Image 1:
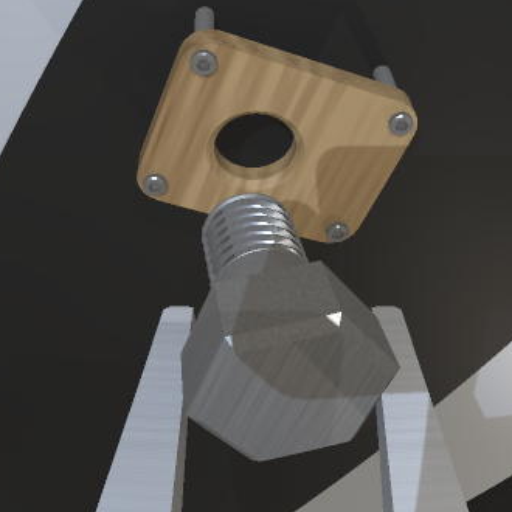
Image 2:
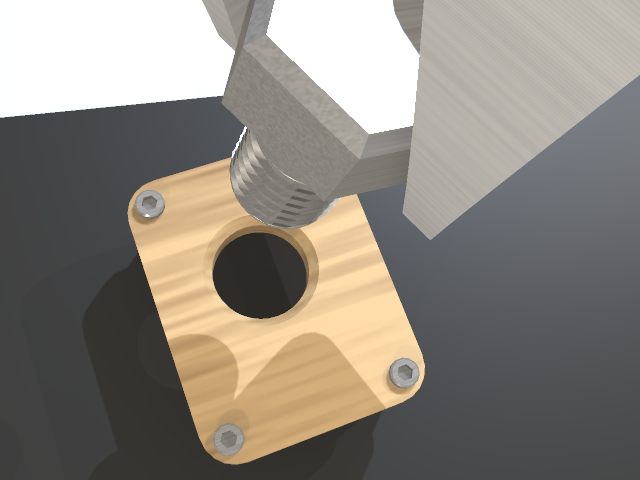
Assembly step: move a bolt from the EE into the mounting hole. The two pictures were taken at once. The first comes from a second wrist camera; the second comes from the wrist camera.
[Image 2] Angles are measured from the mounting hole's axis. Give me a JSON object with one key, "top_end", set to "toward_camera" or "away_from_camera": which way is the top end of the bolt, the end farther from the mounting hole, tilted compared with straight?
{"top_end": "away_from_camera"}

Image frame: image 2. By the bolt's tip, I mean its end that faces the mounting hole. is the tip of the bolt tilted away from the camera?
no

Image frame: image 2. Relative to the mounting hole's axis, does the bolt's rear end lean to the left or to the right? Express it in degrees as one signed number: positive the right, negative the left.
+10

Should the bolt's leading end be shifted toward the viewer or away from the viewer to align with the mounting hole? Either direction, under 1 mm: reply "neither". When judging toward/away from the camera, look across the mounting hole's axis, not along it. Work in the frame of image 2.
Toward
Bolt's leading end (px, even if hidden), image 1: (247, 229)
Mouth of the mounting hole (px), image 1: (255, 152)
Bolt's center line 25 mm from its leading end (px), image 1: (267, 302)
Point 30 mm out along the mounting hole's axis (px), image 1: (262, 230)
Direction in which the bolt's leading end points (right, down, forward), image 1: [-0.19, -0.37, 0.91]
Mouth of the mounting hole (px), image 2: (261, 268)
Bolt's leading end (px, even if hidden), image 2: (282, 178)
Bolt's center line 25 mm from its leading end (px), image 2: (324, 116)
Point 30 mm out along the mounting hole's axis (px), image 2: (268, 225)
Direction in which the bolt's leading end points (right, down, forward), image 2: [-0.29, 0.30, 0.91]
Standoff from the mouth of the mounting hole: 3.6 cm
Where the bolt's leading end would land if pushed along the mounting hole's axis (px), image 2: (271, 239)
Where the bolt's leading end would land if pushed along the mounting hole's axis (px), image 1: (241, 133)

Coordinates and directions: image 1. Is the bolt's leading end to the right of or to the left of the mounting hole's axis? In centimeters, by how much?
Left, 0.3 cm

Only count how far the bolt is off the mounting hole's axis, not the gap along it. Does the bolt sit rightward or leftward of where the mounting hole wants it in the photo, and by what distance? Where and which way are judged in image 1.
Leftward, 3 mm
